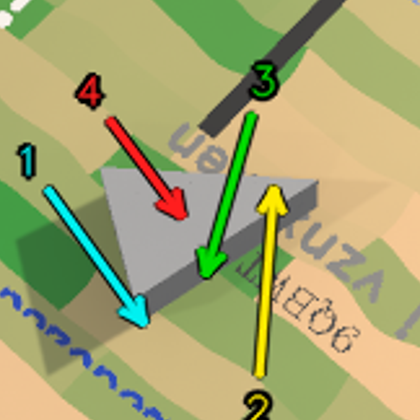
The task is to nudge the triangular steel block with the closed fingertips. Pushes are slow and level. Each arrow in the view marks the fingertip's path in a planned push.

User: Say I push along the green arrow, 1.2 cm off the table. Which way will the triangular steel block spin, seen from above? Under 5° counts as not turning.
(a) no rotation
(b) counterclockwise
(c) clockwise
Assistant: c
